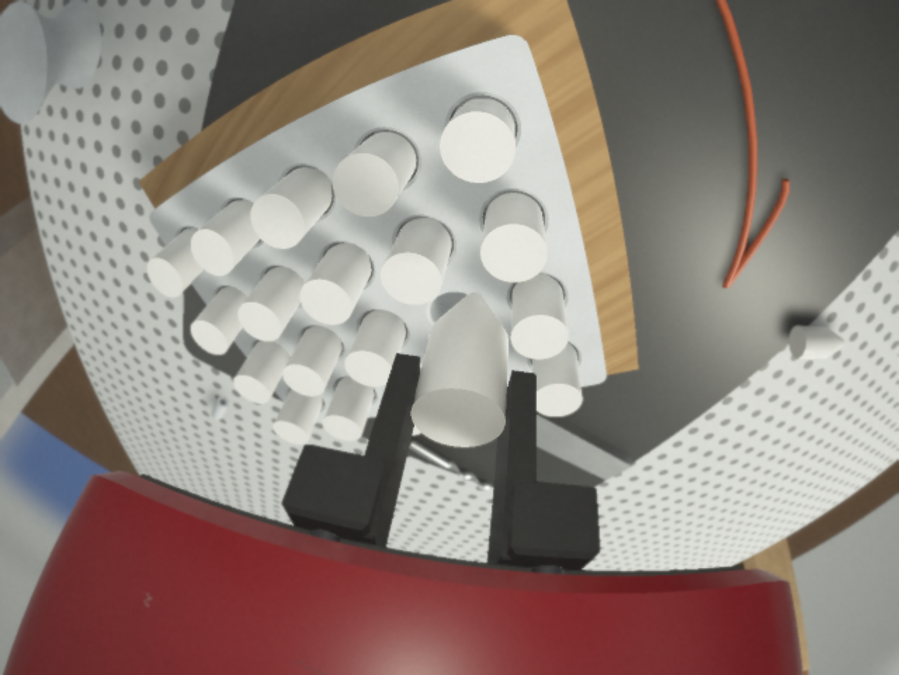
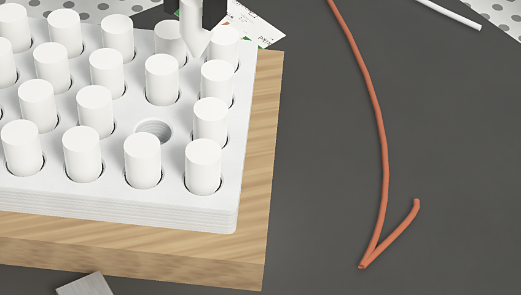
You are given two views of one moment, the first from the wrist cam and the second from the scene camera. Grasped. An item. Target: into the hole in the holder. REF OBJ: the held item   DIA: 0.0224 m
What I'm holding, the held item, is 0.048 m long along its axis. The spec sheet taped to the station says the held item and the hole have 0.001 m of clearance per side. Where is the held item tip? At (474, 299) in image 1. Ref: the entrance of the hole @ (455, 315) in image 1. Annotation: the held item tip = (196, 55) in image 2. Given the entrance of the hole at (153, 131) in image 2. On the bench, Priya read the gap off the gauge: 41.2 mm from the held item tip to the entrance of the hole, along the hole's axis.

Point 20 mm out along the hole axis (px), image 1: (449, 344)
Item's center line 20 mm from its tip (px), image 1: (468, 341)
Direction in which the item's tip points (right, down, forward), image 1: [0.13, -0.66, 0.74]
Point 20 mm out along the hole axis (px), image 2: (152, 109)
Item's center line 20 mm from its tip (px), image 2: (196, 31)
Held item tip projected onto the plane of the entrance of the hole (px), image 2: (195, 101)
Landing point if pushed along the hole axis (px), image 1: (483, 239)
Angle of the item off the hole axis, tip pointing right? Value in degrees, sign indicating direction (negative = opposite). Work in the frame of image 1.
0
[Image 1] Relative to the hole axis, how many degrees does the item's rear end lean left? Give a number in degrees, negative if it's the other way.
0
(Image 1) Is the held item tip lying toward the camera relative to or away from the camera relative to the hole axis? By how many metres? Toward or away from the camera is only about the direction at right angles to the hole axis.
0.041 m toward
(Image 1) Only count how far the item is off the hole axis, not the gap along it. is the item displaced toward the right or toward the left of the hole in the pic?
toward the right
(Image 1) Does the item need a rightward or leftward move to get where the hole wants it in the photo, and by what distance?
Leftward, 6 mm
